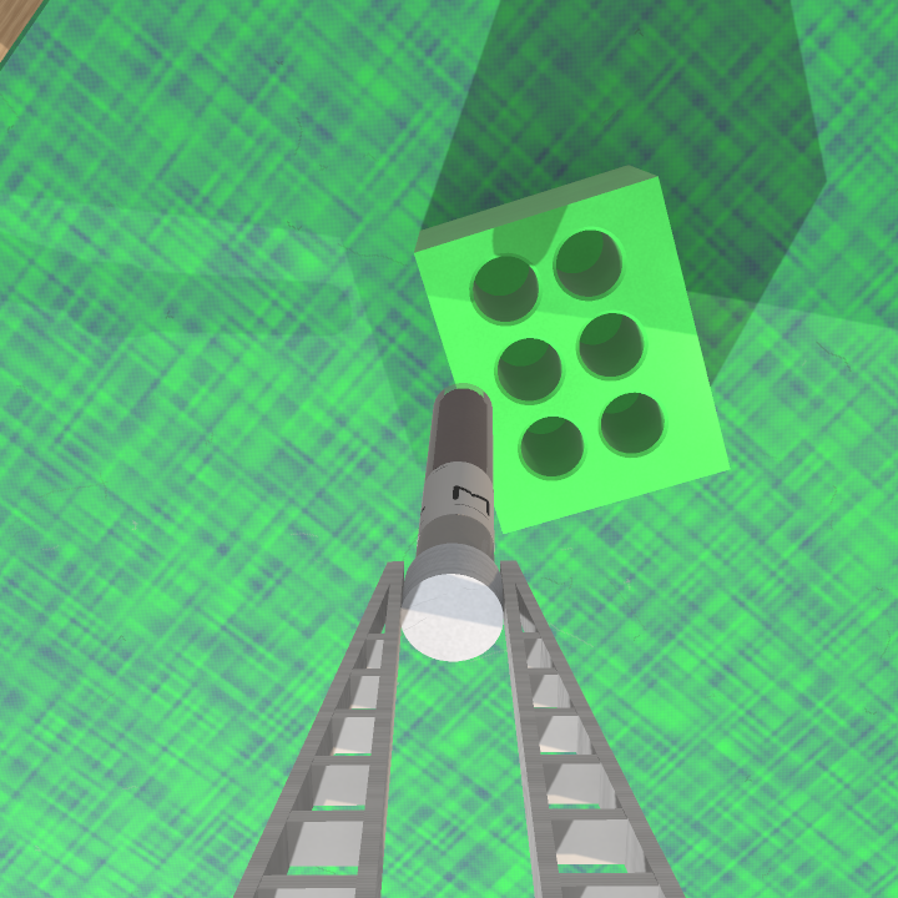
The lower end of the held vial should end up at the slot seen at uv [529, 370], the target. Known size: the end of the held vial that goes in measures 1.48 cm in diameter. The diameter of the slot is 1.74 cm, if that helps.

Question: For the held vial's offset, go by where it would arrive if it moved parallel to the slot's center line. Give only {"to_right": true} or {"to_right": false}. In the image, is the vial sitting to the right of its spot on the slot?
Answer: {"to_right": false}
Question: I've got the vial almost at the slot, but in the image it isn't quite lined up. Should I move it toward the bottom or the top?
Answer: top
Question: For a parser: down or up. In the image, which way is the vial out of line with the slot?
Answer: down
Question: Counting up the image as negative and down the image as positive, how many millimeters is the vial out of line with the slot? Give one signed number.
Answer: +4 mm
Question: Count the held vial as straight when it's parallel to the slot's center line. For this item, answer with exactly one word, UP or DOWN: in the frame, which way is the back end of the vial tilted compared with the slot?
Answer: DOWN
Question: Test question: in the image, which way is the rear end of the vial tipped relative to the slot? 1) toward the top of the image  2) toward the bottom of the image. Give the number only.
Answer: 2
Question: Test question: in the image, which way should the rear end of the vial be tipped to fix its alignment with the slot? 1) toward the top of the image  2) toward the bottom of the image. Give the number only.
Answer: 1
